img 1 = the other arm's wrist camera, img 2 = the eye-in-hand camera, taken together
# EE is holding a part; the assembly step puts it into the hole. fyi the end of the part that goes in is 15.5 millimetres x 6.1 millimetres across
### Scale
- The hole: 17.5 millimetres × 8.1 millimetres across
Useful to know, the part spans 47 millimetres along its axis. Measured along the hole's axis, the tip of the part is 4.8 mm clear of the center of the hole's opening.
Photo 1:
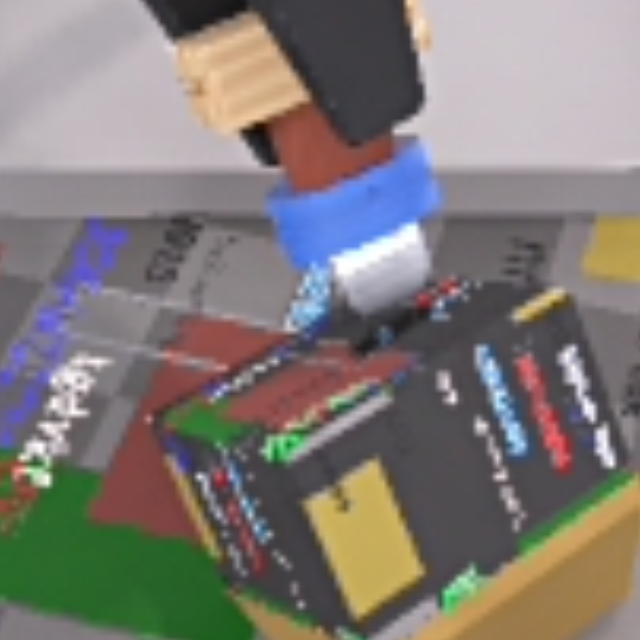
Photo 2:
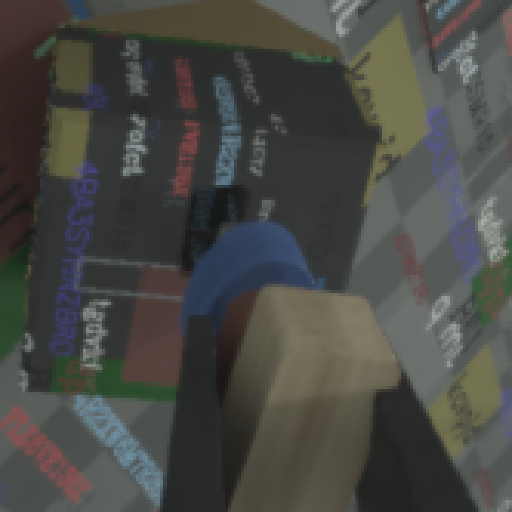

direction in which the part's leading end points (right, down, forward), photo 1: [0.30, 0.88, 0.36]
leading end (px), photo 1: (387, 300)
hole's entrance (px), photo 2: (212, 234)
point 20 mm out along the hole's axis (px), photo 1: (346, 208)
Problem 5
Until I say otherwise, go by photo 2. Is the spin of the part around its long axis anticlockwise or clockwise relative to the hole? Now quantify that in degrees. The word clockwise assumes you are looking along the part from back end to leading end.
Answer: clockwise, 5.7°
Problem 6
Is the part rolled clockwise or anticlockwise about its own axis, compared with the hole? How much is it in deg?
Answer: clockwise, 5.7°
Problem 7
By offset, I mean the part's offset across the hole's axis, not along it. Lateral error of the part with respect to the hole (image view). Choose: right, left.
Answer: Right
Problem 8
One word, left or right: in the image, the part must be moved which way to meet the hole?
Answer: left
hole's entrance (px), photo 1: (393, 326)
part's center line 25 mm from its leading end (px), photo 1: (336, 147)
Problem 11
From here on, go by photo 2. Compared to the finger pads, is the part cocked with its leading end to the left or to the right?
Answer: left
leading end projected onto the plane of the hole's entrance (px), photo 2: (223, 236)
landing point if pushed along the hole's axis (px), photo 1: (399, 328)
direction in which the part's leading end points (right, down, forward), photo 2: [-0.14, -0.43, 0.89]
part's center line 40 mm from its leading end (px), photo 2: (286, 437)
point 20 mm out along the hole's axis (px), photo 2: (225, 313)
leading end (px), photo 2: (227, 254)
